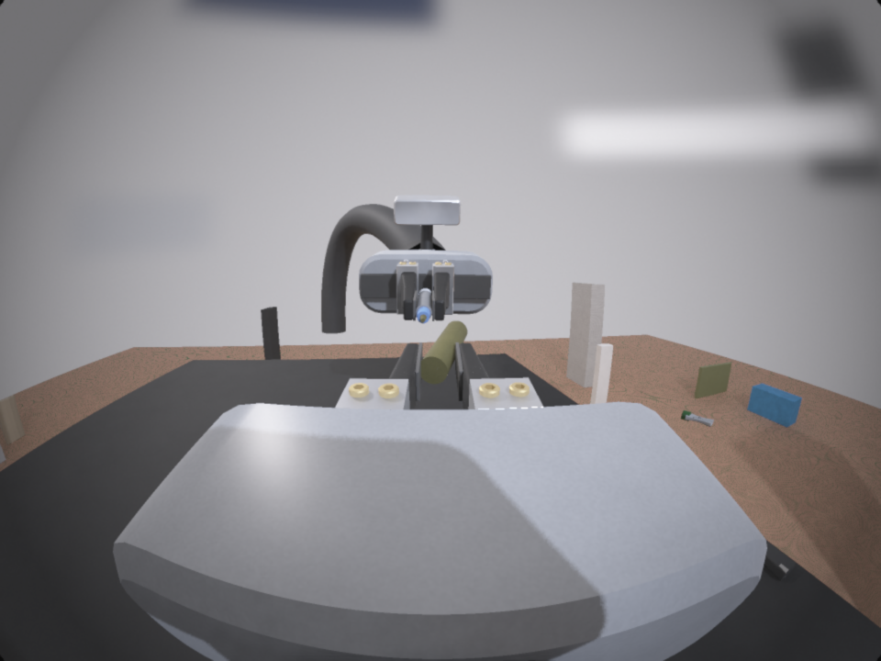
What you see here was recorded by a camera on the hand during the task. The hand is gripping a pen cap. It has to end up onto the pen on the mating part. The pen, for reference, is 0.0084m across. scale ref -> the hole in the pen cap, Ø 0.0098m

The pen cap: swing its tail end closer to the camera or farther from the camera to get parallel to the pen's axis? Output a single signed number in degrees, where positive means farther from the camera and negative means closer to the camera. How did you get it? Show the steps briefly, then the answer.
Leading end at [456, 331]
50 mm back along its center line: [436, 364]
If it were straight, that would be at [464, 367]
The difference has a component of 2.7 px closer to the camera
At about 2.08 px/mm, that's 2.7 / 2.08 = 1.3 mm
Its tail end leans asin(1.3 / 50) = 1° that way, so its leading end points farther from the camera
So: 1
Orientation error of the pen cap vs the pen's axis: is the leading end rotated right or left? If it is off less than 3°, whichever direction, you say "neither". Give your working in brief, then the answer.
Leading end at [456, 331]
50 mm back along its center line: [436, 364]
If it were straight, that would be at [464, 367]
The difference has a component of 27.9 px left
At about 2.28 px/mm, that's 27.9 / 2.28 = 12.2 mm
Its tail end leans asin(12.2 / 50) = 14° that way, so its leading end points right
So: right
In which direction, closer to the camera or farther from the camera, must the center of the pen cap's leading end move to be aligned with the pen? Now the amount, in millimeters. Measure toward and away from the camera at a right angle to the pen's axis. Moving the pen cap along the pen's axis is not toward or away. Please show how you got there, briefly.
Leading end at [456, 331], pen at [422, 320]
Gap along the axis ≈ 4.4 mm
Pushed straight on, it lands at [456, 328]
Its miss has a component of 10.5 px farther from the camera
Scale that way ≈ 1.64 px/mm
Offset = 10.5 / 1.64 = 6.4 mm
So: closer, 6.4 mm
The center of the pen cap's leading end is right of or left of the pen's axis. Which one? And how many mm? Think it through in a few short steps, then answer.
Leading end at [456, 331], pen at [422, 320]
Gap along the axis ≈ 4.4 mm
Pushed straight on, it lands at [456, 328]
Its miss has a component of 32.6 px right
Scale that way ≈ 1.71 px/mm
Offset = 32.6 / 1.71 = 19.1 mm
So: right, 19.1 mm
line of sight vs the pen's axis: 17°
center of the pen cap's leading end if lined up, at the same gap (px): [422, 322]
